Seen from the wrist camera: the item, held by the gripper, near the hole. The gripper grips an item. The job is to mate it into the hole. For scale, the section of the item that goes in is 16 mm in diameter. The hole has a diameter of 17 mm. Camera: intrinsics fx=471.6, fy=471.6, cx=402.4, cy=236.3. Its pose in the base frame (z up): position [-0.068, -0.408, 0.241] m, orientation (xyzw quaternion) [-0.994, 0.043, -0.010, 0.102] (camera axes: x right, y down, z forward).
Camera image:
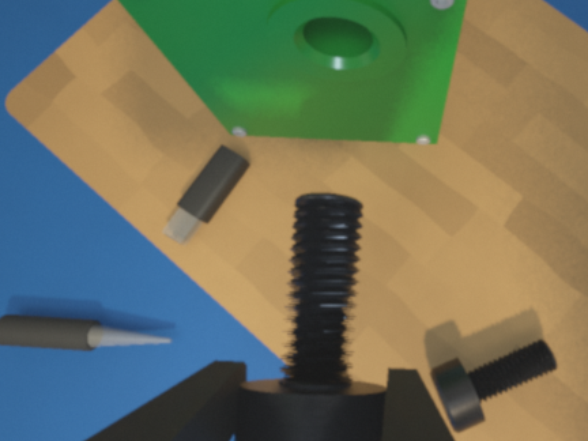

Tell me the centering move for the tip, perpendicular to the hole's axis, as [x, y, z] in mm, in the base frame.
[-0.9, 0.1, 0.6]
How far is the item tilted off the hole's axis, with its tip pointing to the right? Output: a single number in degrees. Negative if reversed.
0
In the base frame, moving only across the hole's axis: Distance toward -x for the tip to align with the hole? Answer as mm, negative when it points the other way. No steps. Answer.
1
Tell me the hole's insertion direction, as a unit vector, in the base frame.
[0.13, 0.99, 0.00]
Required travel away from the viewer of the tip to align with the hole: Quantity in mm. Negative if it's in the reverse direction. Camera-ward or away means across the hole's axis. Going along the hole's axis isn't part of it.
0
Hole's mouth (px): (337, 45)
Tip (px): (329, 201)
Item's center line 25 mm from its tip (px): (321, 312)
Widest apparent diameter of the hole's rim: 71 px
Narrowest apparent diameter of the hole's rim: 41 px
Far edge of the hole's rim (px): (336, 64)
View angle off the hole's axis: 57°
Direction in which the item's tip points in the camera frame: [0.04, -0.98, 0.20]
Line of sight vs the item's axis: 75°
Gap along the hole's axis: 39 mm
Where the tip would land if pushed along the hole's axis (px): (341, 46)
